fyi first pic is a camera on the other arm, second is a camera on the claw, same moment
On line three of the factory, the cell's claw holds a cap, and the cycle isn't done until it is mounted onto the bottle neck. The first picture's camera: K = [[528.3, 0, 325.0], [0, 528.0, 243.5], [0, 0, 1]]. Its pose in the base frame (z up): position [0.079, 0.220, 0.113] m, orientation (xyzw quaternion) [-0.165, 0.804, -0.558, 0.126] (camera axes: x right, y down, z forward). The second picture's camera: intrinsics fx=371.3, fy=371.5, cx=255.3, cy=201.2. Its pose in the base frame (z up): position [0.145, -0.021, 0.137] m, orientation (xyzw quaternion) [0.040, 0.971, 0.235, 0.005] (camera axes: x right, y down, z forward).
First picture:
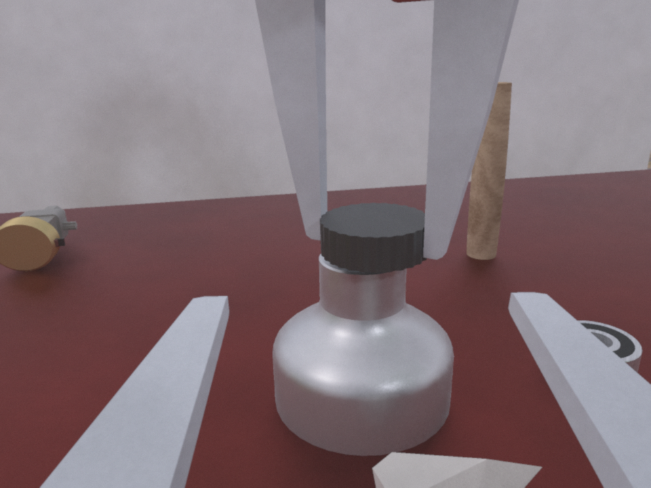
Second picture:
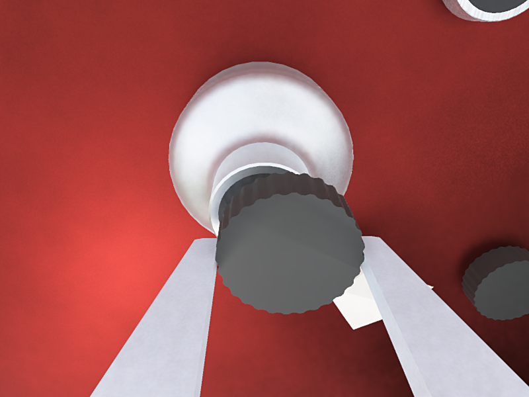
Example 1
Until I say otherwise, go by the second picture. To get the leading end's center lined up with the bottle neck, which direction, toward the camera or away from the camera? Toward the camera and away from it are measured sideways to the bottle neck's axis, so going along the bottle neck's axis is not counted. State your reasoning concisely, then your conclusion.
The second picture: leading end at [286, 233], bottle neck at [263, 215]
The first picture: leading end at [374, 250], bottle neck at [362, 255]
Let g be the gap along the axis, d the offset away from the second picture's camera, and s the offset to the right in the second picture
s ≈ 6.3 mm
In the second picture it looks 5.9 mm out along the axis: 0.49 g + 0.87 d - 0.05 s = 5.9
In the first picture it looks 1.9 mm out along the axis: 0.93 g - 0.35 d - 0.11 s = 1.9
Solving: g = 4.5 mm, d = 4.6 mm
=> Toward
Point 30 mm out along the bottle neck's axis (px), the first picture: [363, 182]
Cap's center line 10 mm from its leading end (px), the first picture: [374, 226]
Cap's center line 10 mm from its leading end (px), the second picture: [288, 252]
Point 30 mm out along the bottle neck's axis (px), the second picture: [267, 276]
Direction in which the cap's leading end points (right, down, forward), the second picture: [0.00, -0.47, 0.88]
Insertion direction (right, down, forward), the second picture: [-0.01, -0.46, 0.89]
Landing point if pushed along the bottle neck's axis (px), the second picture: [285, 225]
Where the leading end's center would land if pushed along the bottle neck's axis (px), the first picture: [374, 261]
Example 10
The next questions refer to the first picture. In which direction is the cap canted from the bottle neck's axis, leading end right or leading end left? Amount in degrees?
Right, 1°
